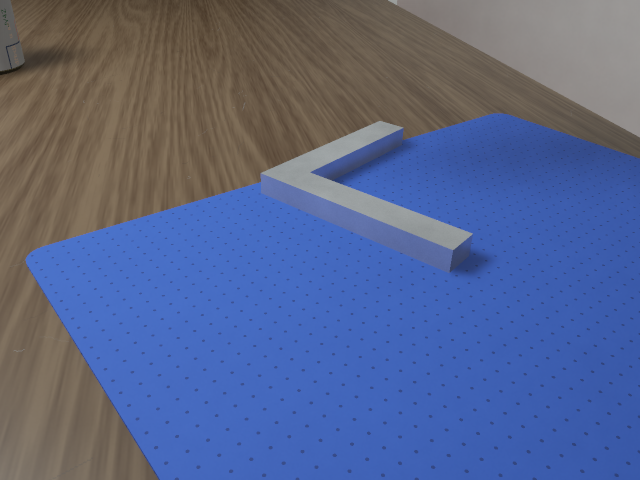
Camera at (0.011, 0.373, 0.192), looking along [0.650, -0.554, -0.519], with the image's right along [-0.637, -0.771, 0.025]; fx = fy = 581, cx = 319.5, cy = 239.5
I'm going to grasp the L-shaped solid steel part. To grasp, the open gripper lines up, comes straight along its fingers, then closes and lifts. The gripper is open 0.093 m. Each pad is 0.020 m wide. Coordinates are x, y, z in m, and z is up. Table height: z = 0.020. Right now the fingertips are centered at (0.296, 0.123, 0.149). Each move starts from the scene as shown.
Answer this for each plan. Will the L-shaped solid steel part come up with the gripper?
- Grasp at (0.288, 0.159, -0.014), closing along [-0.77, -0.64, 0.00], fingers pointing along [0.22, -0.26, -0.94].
No
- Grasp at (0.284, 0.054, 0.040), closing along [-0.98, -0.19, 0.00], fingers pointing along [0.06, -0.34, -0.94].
No
